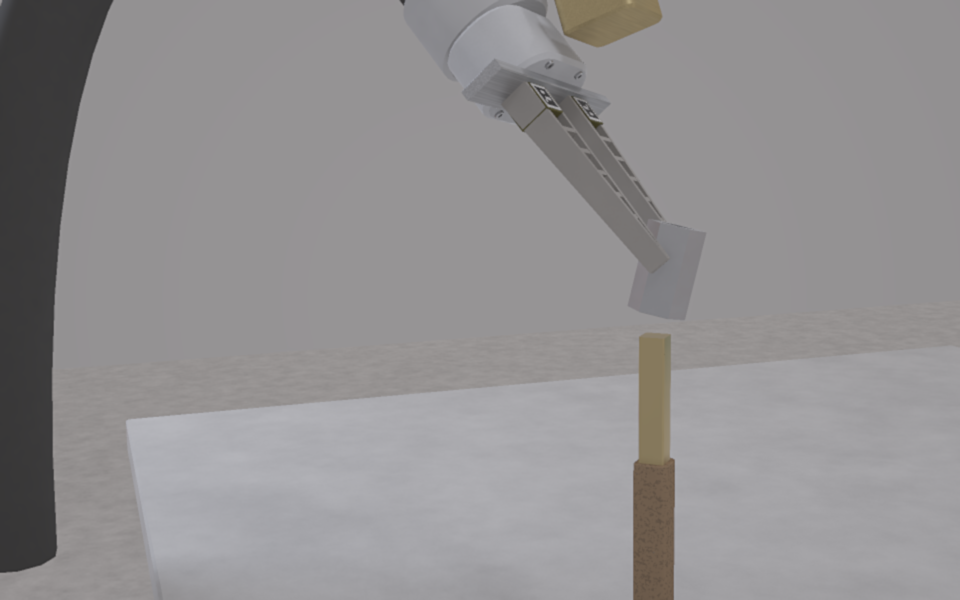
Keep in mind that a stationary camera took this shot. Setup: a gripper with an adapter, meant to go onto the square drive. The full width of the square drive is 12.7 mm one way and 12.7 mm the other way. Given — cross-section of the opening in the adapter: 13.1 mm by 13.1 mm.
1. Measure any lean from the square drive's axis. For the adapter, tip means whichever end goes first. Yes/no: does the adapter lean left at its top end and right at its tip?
no
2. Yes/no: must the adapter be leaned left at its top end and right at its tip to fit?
yes
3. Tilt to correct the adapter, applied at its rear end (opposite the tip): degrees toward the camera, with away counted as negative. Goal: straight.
3°
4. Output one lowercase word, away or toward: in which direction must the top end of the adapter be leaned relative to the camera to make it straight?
toward
